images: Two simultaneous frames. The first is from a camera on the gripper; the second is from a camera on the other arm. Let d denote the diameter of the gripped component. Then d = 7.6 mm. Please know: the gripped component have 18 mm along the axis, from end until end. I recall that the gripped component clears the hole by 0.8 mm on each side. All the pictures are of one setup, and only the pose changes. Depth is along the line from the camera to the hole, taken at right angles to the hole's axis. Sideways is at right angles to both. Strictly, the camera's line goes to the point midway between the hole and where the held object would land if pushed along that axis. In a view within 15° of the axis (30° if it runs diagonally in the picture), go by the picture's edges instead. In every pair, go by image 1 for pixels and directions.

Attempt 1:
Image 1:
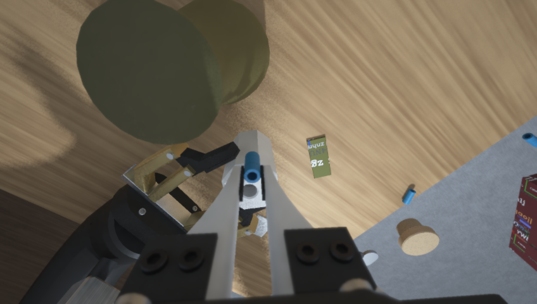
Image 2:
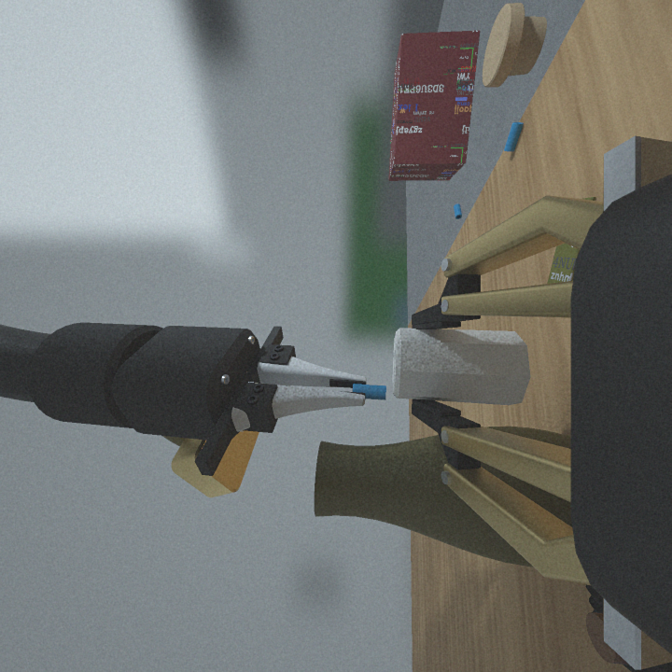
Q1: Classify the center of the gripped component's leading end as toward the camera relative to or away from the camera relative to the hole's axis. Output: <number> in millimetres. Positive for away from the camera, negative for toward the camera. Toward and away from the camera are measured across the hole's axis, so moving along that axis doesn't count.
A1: -23.6
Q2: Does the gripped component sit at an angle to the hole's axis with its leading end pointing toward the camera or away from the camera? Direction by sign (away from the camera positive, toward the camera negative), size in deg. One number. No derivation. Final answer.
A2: 0

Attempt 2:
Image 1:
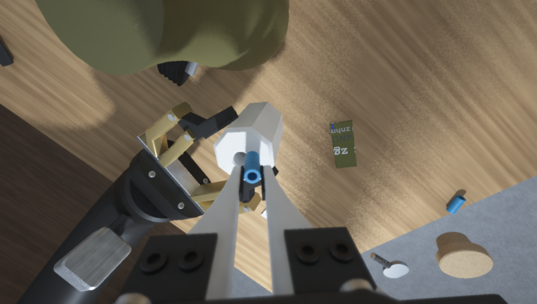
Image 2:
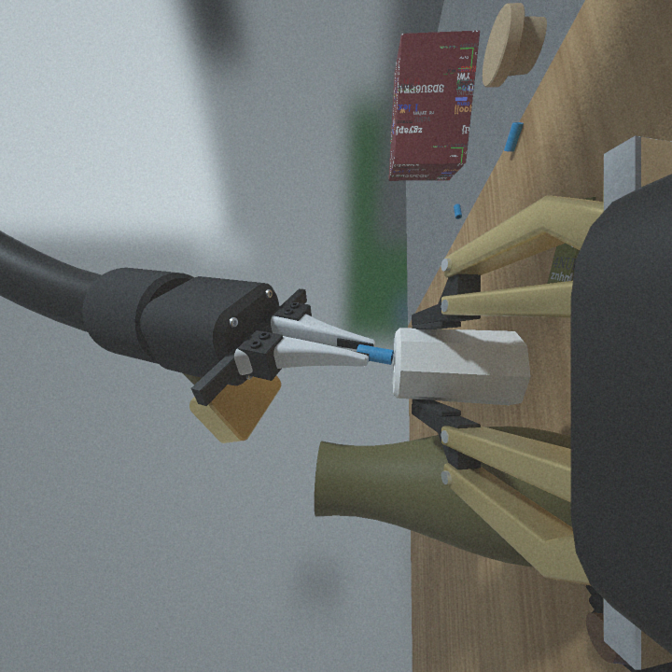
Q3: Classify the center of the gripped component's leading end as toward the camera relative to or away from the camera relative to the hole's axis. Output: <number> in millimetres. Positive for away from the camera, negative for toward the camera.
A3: -5.0
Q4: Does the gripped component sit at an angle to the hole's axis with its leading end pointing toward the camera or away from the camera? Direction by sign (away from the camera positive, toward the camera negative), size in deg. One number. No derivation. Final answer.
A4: 6

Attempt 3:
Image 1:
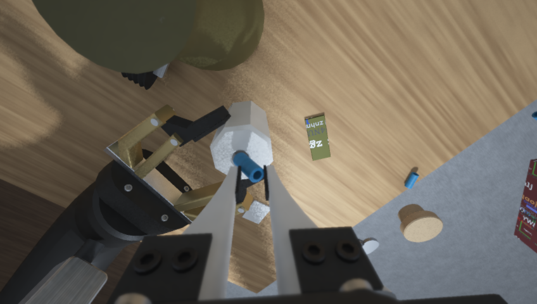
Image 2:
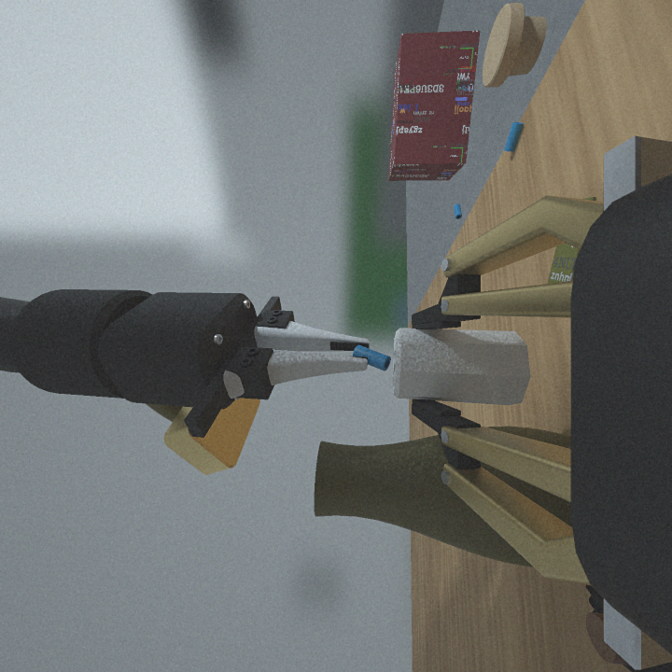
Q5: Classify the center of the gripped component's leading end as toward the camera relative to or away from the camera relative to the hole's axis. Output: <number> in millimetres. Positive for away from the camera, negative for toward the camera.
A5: -1.6
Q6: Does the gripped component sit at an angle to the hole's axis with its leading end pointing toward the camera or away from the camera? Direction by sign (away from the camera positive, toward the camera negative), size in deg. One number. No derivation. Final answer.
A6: 5

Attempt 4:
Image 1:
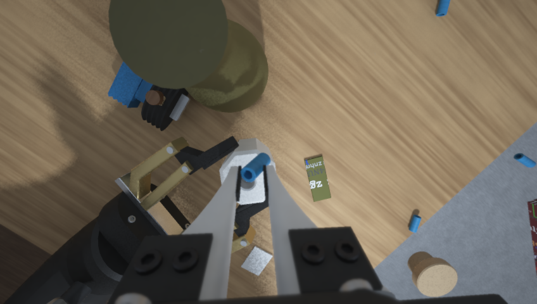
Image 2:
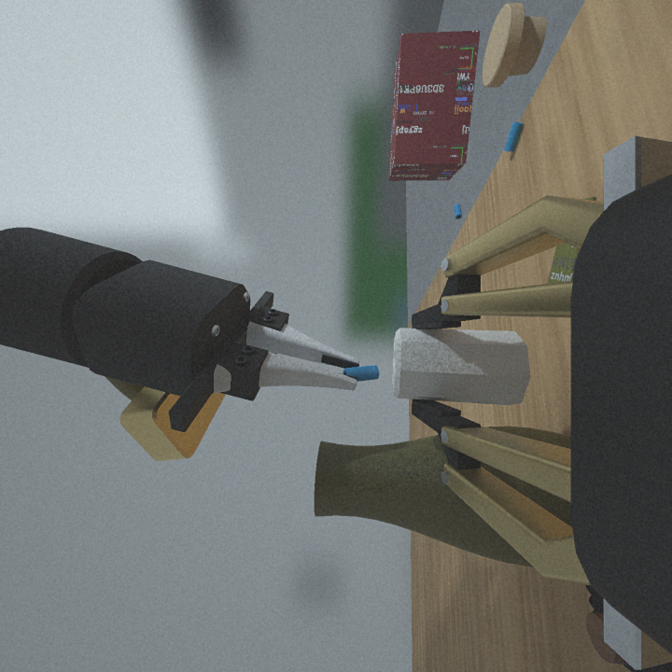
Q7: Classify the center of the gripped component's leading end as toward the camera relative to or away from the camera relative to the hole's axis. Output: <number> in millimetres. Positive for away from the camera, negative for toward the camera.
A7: -14.8
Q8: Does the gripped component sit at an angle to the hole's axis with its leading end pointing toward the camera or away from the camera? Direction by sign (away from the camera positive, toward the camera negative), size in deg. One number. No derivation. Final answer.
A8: -11

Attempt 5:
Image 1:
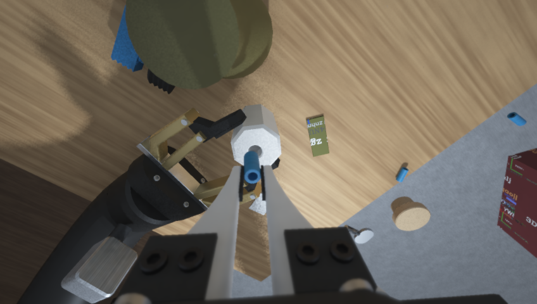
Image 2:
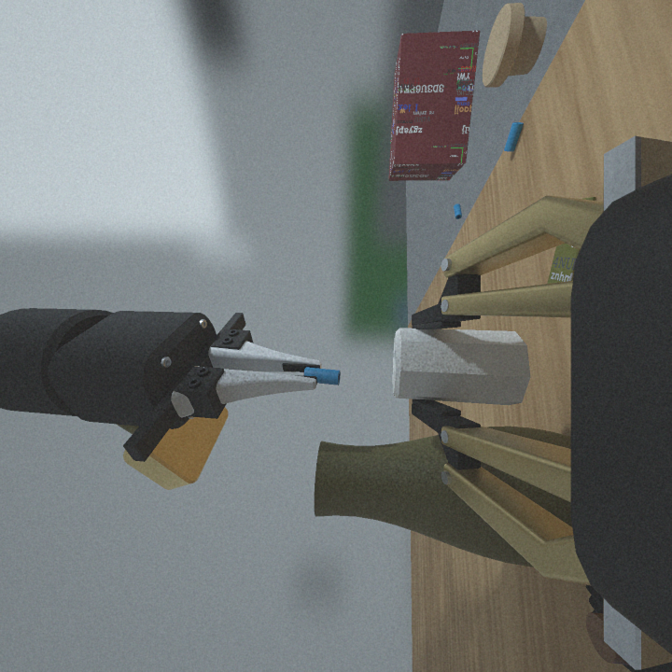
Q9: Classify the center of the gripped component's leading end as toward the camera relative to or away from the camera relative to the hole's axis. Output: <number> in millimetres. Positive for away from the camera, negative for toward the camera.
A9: -10.4
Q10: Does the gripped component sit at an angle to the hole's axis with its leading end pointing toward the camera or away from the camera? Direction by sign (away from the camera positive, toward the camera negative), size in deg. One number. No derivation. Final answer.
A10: 0

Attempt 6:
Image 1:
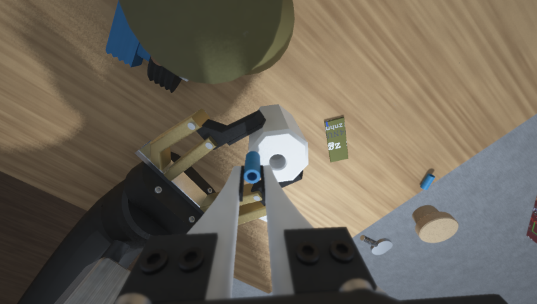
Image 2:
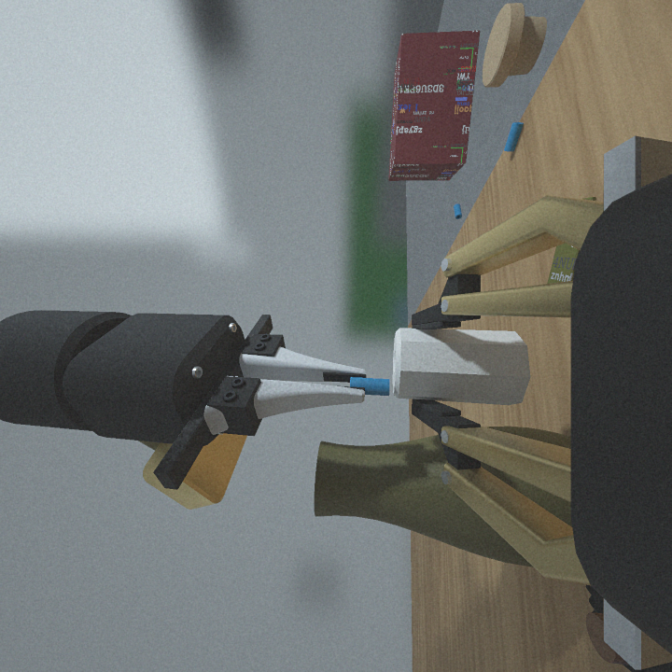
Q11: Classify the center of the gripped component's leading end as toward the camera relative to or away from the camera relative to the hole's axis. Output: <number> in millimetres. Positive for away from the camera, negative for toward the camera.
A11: -5.7
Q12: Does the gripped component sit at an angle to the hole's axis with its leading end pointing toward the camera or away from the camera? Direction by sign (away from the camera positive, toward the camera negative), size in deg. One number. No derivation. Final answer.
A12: 0
